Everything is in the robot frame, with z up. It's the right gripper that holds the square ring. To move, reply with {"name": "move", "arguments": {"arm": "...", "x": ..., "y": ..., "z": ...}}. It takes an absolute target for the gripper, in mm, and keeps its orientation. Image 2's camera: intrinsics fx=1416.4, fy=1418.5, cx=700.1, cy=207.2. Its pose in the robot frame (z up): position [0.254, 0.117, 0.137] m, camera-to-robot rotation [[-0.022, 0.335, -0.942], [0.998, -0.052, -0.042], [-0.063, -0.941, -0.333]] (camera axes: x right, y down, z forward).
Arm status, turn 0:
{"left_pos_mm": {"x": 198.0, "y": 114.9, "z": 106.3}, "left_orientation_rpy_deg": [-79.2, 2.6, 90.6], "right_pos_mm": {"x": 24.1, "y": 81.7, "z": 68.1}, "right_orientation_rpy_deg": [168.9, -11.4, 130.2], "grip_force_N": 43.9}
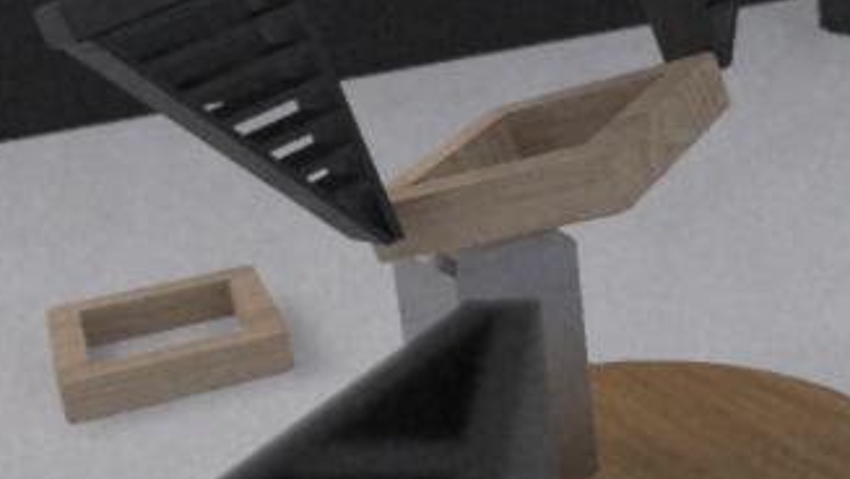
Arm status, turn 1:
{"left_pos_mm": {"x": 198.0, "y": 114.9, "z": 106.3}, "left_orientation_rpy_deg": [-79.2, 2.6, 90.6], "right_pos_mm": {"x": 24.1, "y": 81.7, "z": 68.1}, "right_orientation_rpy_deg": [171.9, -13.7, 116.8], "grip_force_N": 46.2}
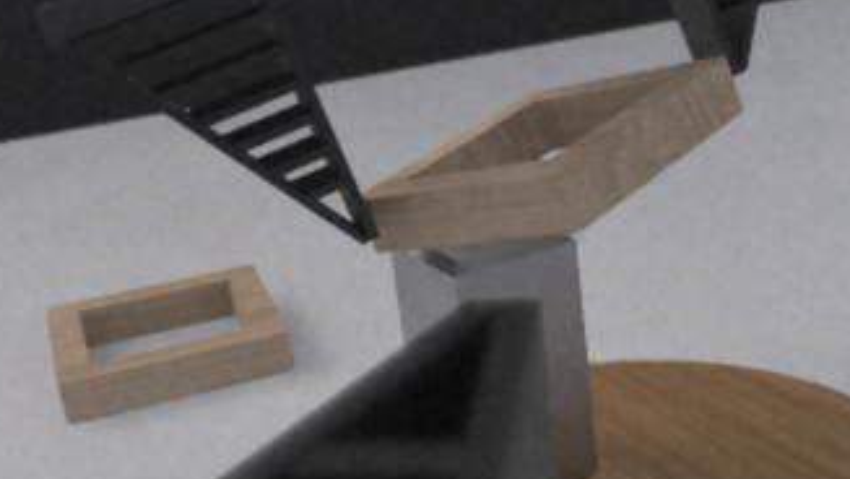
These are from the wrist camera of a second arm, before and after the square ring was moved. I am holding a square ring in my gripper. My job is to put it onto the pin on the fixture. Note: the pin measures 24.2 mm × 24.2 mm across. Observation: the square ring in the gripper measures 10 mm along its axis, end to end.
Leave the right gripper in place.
{"name": "move", "arguments": {"arm": "right", "x": 24.1, "y": 81.7, "z": 68.1}}
